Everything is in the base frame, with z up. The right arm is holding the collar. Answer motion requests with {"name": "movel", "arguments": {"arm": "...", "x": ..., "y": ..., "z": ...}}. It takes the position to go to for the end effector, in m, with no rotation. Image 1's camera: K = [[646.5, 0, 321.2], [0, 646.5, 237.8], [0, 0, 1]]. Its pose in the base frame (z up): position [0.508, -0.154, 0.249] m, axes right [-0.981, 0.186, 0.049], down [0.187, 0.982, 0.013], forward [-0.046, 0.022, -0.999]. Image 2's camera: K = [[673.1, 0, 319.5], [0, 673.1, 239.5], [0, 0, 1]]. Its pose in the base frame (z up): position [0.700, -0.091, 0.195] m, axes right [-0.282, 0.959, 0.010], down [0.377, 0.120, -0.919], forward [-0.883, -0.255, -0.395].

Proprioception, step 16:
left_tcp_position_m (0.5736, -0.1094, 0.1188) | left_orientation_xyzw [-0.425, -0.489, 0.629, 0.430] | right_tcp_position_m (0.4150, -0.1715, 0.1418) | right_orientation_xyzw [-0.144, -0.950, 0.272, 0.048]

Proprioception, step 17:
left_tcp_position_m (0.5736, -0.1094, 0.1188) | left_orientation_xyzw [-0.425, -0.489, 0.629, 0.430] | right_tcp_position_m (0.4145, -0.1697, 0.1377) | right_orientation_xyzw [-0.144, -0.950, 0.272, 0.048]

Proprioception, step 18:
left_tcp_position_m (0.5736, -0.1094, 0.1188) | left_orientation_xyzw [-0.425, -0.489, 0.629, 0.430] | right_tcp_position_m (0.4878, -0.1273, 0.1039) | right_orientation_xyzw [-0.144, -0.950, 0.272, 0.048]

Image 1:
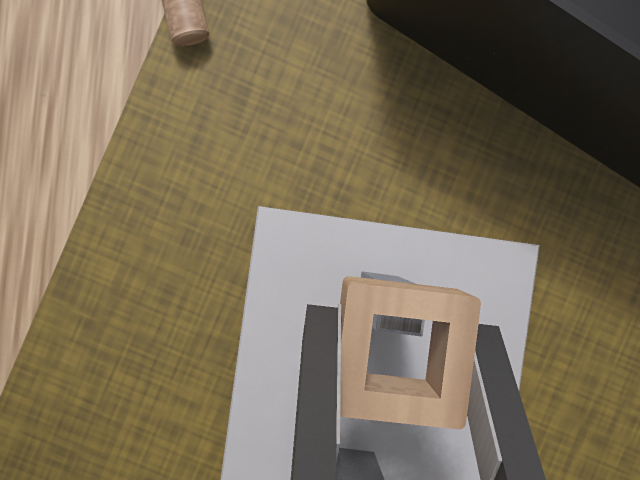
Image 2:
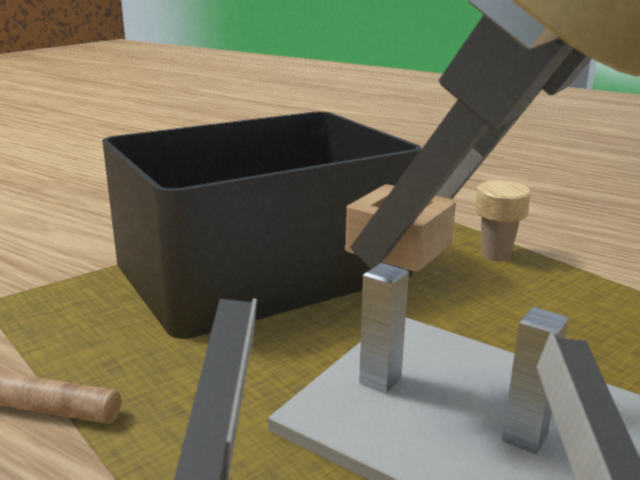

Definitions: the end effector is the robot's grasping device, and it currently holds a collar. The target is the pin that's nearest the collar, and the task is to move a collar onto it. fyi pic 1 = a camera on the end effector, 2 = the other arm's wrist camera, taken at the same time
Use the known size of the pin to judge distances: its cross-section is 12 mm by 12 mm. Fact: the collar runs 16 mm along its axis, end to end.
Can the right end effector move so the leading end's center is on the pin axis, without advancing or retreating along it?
{"name": "movel", "arguments": {"arm": "right", "x": 0.4829, "y": -0.1322, "z": 0.1039}}
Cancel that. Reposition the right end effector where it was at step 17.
{"name": "movel", "arguments": {"arm": "right", "x": 0.4145, "y": -0.1697, "z": 0.1377}}
